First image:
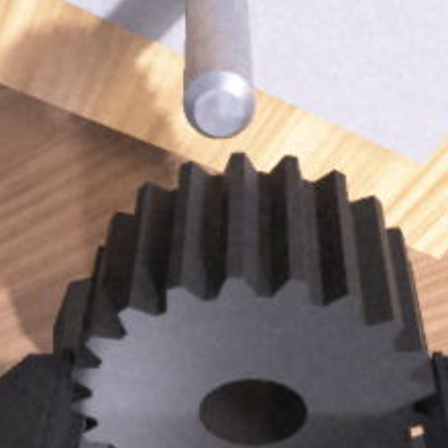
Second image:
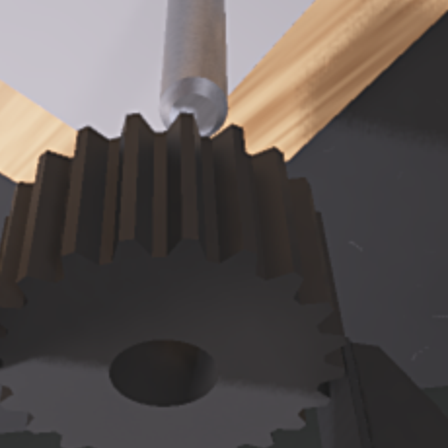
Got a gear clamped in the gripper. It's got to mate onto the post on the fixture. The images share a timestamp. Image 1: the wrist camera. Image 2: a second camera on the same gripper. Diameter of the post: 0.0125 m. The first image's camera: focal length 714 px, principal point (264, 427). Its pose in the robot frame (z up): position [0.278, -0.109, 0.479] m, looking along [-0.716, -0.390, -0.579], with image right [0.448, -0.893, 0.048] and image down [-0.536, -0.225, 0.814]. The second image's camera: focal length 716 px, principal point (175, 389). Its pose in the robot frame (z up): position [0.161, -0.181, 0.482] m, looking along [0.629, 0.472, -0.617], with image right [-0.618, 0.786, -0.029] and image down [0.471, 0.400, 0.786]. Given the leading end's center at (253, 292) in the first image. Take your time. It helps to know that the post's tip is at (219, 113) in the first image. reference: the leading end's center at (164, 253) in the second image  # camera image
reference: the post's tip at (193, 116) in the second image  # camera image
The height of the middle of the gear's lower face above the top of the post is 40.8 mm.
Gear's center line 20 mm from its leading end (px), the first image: (253, 404)
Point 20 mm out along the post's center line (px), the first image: (220, 185)
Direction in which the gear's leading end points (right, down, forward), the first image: [-0.01, -0.80, 0.60]
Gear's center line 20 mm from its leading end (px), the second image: (164, 365)
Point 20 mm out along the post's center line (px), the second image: (191, 184)
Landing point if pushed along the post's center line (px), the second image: (173, 97)
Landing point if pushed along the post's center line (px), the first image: (244, 127)
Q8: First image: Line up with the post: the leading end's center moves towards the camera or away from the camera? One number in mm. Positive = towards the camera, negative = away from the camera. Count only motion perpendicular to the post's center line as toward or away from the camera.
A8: +3
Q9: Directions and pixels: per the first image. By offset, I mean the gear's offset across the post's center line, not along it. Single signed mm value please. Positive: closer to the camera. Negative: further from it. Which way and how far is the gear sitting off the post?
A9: -3
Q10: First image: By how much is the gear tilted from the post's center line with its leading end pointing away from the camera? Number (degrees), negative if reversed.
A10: +1
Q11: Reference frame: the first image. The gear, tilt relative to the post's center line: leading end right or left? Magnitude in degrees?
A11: Right, 2°
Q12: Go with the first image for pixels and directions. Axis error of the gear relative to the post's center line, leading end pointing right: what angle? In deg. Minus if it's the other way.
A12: +2
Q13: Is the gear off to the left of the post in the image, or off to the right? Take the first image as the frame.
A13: It's off to the right.
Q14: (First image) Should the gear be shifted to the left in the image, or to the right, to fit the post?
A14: It should be shifted to the left.
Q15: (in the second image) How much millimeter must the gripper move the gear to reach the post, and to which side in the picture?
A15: 4 mm to the right
